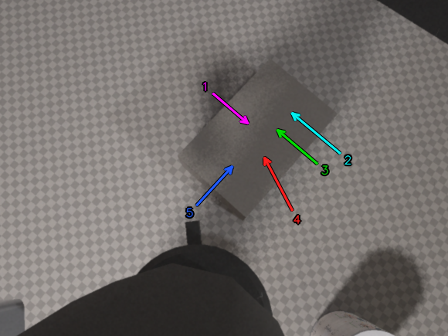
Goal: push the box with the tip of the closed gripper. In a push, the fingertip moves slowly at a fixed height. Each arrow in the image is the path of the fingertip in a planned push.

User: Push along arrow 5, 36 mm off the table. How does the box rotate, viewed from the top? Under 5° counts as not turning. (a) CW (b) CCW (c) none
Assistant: c
